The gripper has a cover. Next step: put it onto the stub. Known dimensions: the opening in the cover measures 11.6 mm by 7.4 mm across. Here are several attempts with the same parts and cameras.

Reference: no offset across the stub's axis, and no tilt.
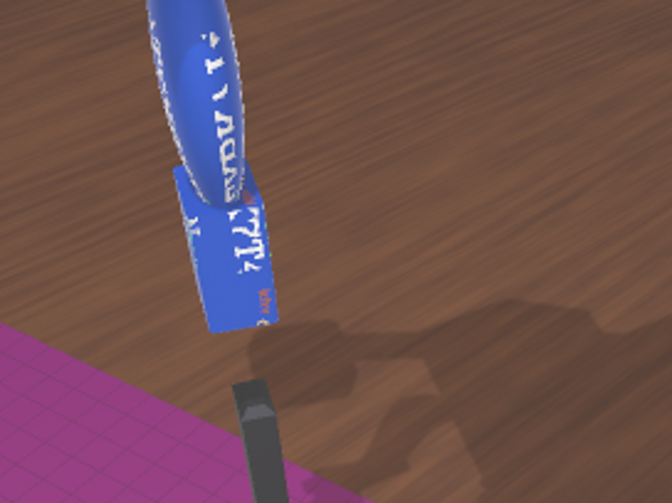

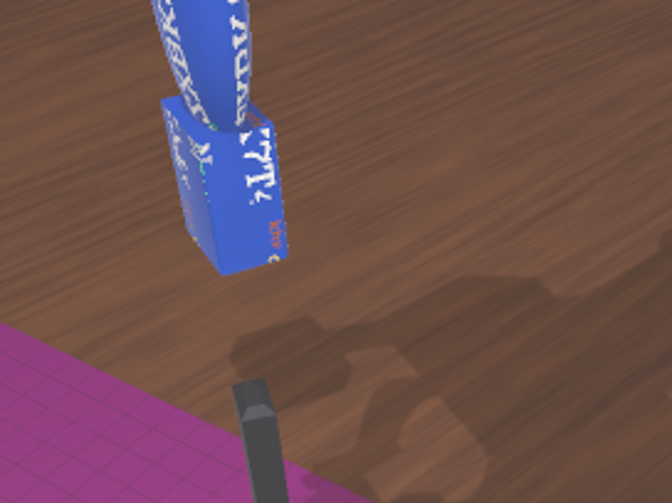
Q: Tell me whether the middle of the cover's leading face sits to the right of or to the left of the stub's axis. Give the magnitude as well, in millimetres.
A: Right, 2 mm

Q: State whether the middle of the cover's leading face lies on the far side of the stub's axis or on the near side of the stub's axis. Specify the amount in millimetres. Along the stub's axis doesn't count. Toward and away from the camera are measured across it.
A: 0 mm

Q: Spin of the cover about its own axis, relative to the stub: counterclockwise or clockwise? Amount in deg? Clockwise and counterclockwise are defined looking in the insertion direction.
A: Counterclockwise, 12°

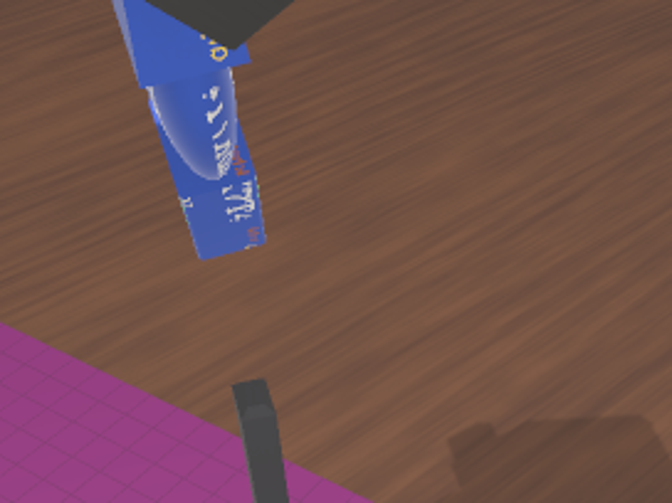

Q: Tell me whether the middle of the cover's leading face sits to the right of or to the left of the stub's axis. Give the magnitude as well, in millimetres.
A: 0 mm

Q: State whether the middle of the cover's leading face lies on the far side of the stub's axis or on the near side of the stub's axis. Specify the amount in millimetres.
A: Far side, 10 mm

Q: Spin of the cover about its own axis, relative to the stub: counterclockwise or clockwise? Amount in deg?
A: Counterclockwise, 3°

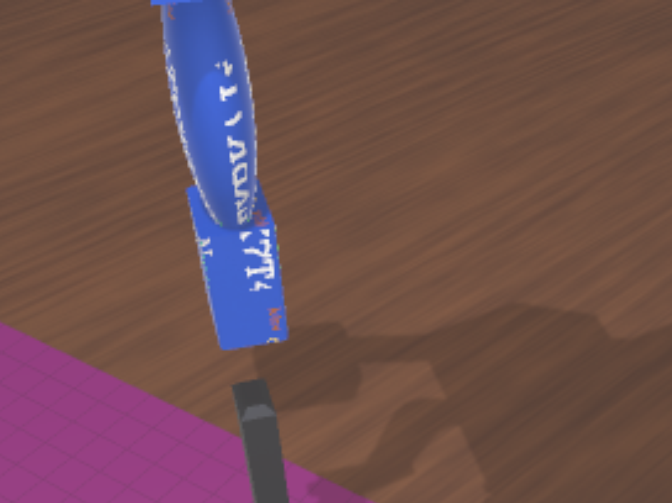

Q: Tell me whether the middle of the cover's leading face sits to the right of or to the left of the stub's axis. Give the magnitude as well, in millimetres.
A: Right, 1 mm

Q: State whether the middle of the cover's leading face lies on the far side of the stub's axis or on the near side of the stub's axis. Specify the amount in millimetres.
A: Near side, 1 mm

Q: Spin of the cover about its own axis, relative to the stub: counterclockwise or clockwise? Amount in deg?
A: Clockwise, 1°

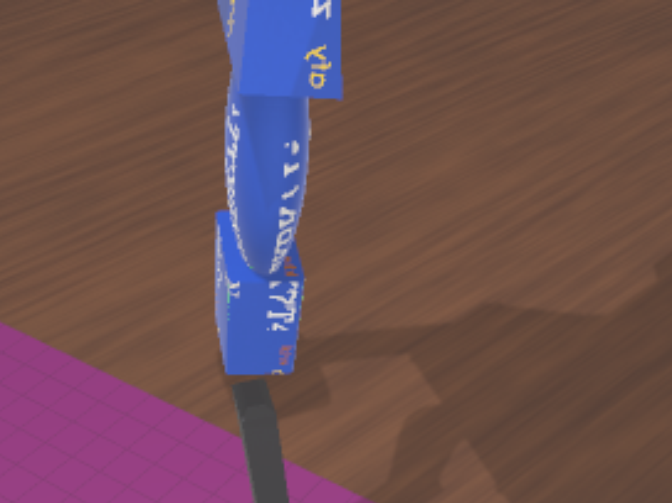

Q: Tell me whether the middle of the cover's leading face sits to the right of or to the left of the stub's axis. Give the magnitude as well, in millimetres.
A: Right, 2 mm

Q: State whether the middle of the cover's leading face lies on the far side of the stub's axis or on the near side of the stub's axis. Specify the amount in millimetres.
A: Near side, 2 mm

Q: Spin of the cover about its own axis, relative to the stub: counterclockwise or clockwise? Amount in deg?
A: Clockwise, 3°

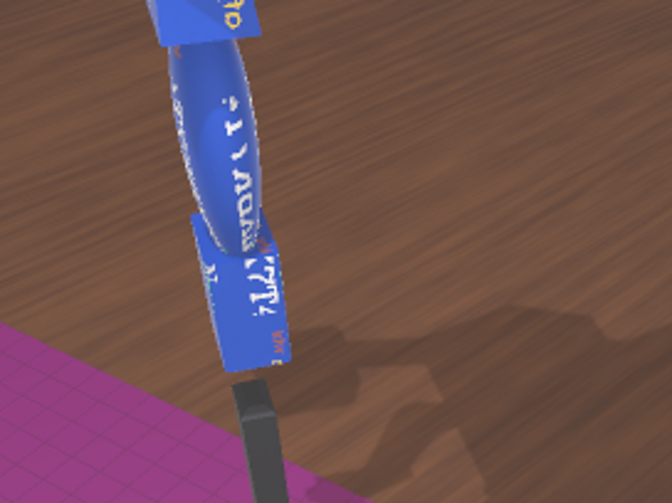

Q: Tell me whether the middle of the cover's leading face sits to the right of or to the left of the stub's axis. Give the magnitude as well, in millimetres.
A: Right, 1 mm

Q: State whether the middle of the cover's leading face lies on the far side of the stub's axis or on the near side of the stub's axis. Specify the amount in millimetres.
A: Near side, 1 mm

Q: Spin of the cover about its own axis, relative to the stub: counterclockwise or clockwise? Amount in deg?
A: 0°

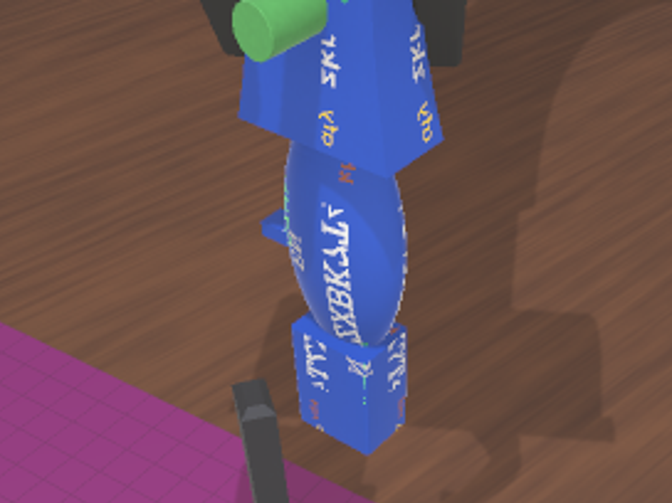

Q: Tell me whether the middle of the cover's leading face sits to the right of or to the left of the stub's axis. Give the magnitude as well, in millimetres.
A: Right, 18 mm

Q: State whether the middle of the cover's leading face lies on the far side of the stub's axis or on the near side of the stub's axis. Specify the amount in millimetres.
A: Near side, 11 mm

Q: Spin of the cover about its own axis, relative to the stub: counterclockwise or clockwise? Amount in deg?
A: Counterclockwise, 37°

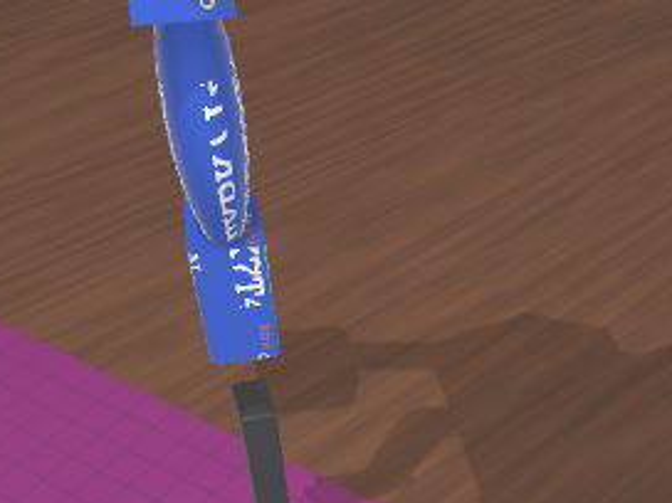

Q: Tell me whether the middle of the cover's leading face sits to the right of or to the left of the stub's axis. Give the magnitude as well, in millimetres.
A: 0 mm

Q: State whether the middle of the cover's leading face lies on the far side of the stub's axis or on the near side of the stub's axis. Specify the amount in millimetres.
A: Near side, 2 mm

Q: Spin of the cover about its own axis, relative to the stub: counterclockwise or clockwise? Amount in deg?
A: Clockwise, 6°
